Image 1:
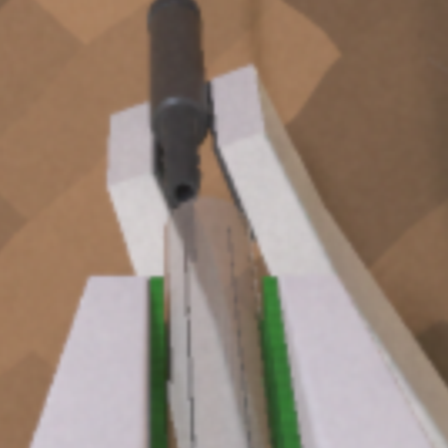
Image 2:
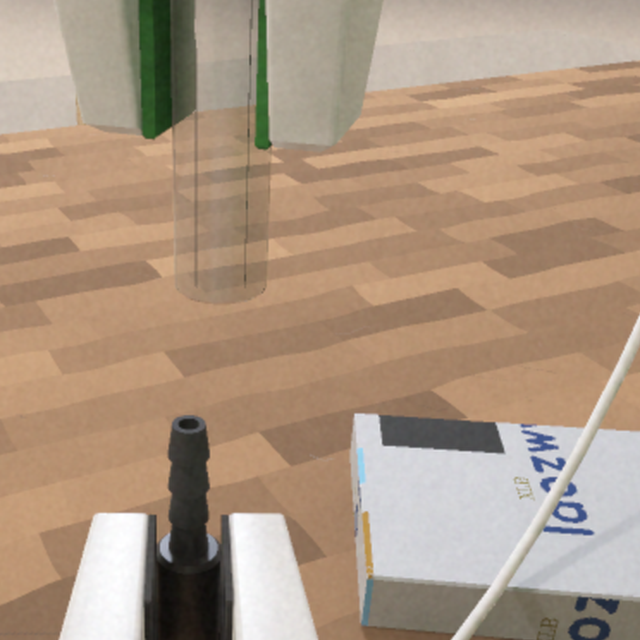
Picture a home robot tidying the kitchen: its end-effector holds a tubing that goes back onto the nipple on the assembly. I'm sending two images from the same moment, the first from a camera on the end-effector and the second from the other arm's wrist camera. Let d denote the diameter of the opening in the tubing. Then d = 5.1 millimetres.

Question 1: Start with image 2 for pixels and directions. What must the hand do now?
Move the tubing 3.2 mm left and 2.6 mm closer to the camera. Then slide it straight on.
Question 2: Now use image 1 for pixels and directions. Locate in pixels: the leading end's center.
(206, 234)
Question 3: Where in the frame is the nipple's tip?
(183, 193)
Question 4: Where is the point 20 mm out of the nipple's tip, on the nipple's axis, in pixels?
(188, 289)
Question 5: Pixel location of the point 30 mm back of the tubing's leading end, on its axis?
(219, 421)
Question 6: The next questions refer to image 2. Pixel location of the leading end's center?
(220, 286)
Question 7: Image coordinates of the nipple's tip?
(188, 424)
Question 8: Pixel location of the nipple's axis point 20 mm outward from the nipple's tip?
(189, 251)
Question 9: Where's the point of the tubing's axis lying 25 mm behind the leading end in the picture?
(223, 34)
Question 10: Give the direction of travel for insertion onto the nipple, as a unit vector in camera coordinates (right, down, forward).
[0.00, 0.89, 0.46]
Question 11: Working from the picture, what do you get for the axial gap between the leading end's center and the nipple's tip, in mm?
15.2 mm
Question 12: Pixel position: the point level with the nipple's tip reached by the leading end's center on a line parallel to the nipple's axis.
(218, 411)
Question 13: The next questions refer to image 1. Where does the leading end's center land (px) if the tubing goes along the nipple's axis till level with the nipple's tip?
(201, 165)
